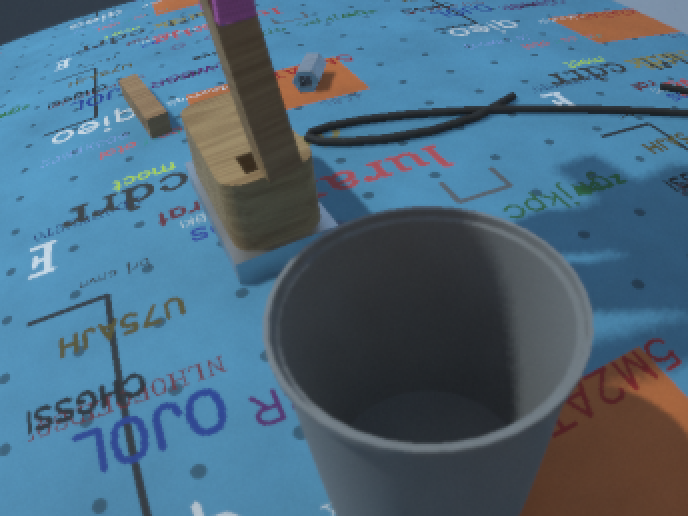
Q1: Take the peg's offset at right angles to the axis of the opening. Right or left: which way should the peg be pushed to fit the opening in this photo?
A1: It should be pushed to the left.

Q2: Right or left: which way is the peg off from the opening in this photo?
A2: It's off to the right.

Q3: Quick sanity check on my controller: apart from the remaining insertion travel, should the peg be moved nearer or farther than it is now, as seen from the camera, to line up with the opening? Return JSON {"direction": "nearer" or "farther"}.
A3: {"direction": "farther"}

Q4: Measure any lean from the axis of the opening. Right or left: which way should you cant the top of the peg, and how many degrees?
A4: Right, 8 degrees
